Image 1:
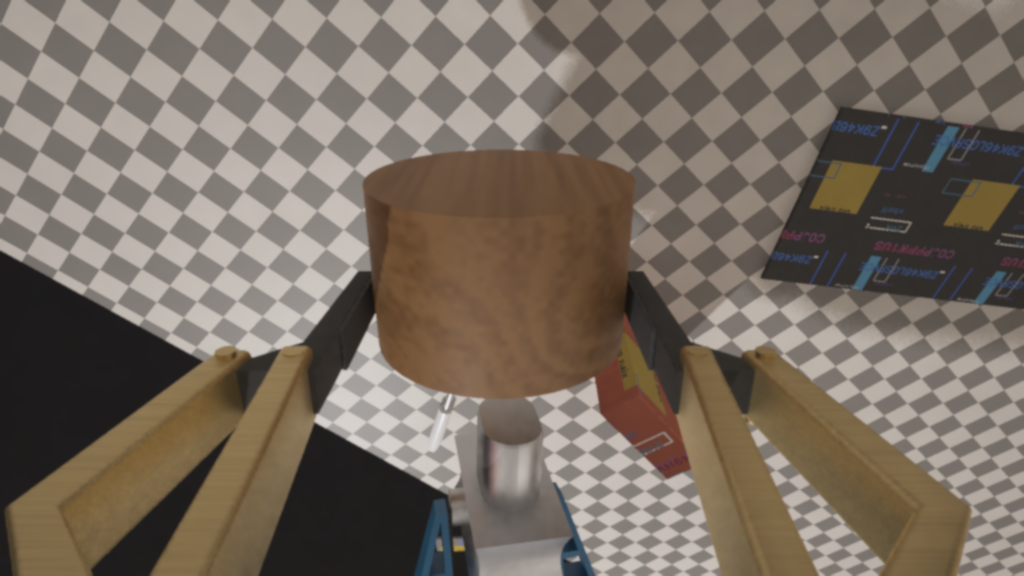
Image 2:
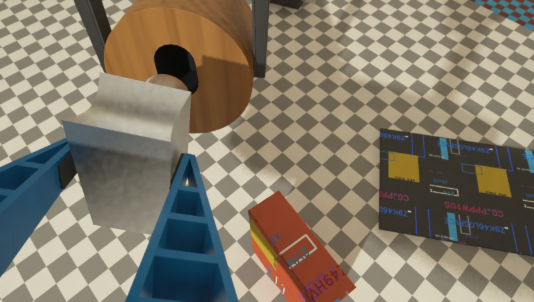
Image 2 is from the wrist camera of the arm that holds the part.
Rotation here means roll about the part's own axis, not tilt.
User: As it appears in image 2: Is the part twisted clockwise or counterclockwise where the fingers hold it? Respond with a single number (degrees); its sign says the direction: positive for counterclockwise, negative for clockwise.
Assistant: 0
